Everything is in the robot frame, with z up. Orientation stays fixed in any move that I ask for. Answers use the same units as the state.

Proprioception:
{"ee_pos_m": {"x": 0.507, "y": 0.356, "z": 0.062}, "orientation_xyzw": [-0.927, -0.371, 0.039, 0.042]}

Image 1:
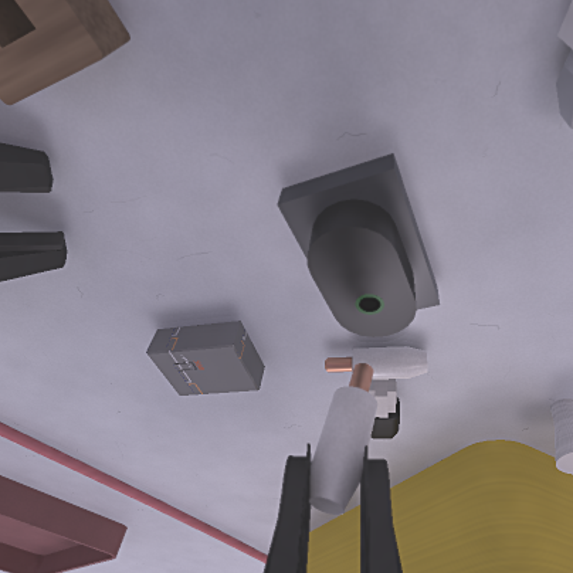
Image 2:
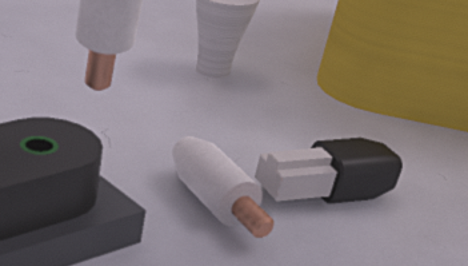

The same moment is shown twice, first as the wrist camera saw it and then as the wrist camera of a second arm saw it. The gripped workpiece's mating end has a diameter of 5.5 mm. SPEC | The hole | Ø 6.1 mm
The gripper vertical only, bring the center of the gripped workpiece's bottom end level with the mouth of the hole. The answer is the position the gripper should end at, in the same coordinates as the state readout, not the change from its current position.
{"x": 0.507, "y": 0.356, "z": 0.049}
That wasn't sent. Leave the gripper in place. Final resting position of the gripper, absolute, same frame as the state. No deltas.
{"x": 0.507, "y": 0.356, "z": 0.062}
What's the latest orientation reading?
[-0.927, -0.371, 0.039, 0.042]
